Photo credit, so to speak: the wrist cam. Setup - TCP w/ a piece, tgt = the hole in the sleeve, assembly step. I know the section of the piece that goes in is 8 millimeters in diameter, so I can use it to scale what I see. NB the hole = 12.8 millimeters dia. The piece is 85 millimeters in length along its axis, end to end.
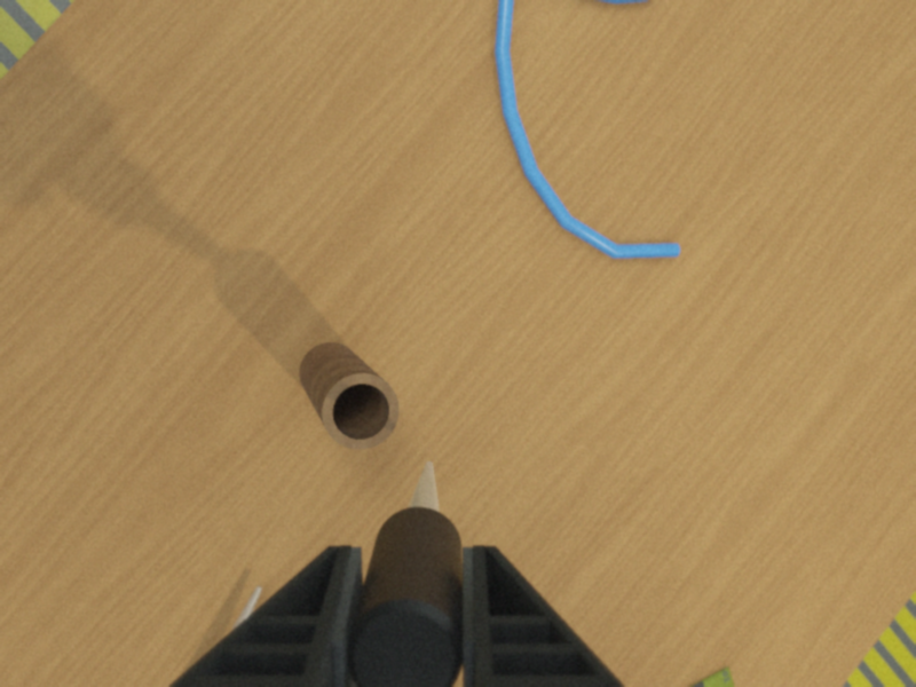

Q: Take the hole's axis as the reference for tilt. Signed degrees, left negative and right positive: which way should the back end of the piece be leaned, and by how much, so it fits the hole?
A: +16°
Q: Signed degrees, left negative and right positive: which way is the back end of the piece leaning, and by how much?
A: -16°
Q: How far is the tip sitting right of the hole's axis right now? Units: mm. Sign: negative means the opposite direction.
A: 12.8
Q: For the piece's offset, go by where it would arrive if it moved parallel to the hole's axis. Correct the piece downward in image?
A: No
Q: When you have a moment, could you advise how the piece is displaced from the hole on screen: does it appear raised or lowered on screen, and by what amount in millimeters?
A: Lowered, 10.2 mm
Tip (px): [429, 464]
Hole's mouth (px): [361, 411]
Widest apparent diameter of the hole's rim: 58 px
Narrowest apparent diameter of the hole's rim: 55 px
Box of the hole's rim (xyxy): [332, 383, 389, 439]
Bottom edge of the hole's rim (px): [361, 439]
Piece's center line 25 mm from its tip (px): [424, 500]
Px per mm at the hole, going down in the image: 4.4
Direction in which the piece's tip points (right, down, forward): [0.00, -0.12, 0.99]
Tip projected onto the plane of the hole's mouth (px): [417, 452]
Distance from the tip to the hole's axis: 16.4 mm
